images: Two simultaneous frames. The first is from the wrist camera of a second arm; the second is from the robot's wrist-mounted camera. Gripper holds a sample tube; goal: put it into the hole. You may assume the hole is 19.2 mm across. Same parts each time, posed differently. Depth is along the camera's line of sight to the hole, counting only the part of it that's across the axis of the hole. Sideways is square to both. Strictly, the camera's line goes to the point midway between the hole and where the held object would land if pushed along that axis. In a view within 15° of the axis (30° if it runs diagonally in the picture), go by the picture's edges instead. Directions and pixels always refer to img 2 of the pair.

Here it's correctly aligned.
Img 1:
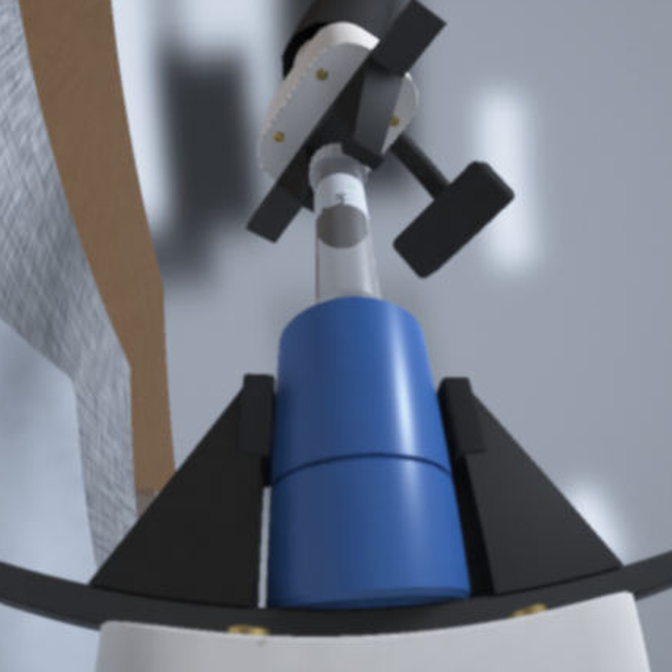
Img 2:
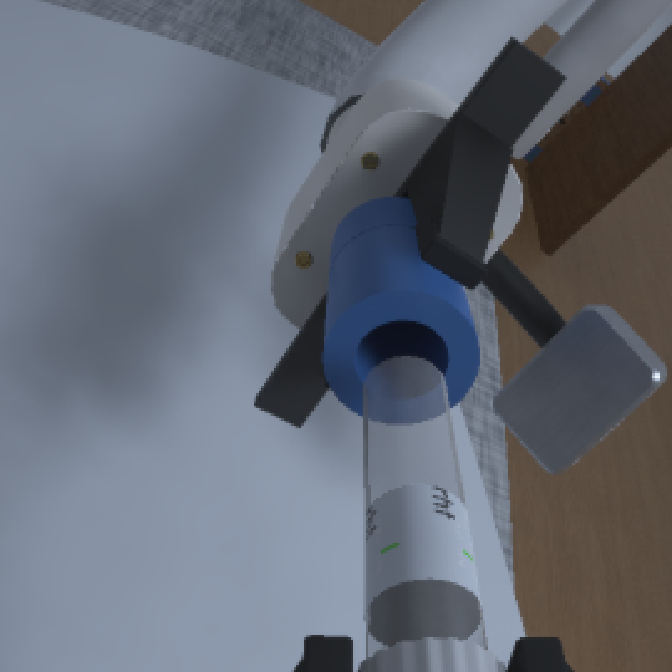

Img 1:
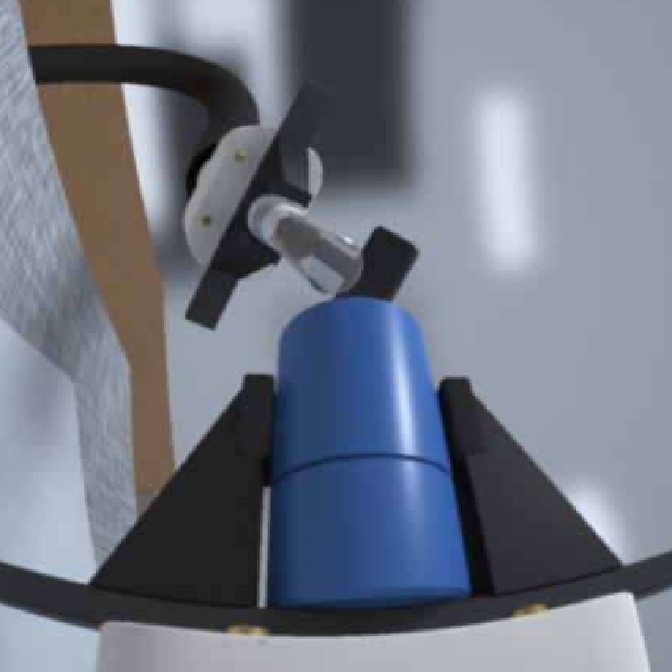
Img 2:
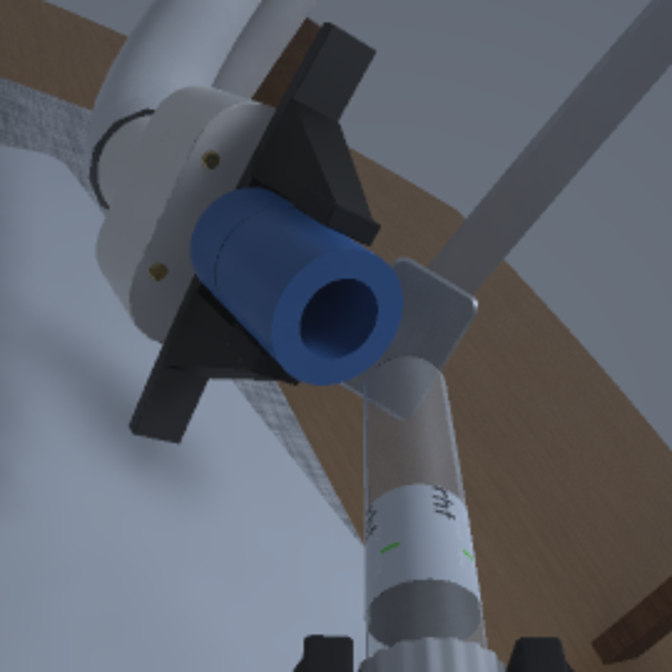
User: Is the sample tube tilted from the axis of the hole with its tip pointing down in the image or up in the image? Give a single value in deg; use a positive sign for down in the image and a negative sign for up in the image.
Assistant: -22
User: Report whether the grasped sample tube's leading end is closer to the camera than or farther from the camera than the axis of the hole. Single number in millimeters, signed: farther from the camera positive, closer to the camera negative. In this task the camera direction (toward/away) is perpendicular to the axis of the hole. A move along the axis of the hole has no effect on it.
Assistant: 2.1
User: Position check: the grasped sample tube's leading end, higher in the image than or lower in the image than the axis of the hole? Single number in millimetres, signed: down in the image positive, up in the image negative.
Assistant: 2.2
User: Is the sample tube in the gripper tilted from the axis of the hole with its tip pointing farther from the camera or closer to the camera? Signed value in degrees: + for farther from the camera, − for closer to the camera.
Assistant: 19
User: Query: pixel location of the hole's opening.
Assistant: [339, 319]
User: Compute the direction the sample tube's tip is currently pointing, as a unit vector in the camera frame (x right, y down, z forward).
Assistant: [0.00, -0.65, 0.76]

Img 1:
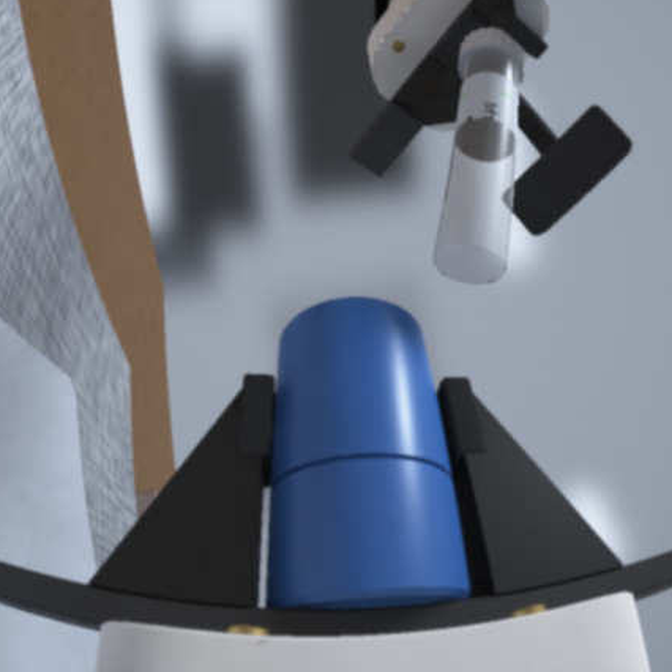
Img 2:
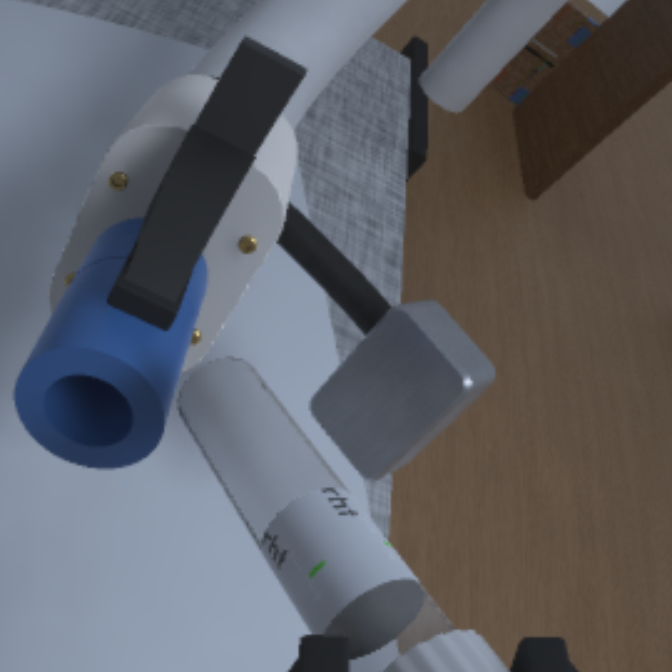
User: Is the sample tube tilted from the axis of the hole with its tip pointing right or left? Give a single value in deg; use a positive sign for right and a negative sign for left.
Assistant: -27
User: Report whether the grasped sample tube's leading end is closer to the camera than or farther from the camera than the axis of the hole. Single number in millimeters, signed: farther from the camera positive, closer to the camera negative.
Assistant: -20.4
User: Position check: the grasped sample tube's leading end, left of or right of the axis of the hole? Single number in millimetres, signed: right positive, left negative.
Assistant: 22.6
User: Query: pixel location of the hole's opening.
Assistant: [87, 412]
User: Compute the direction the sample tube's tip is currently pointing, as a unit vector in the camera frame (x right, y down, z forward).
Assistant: [-0.50, -0.62, 0.61]
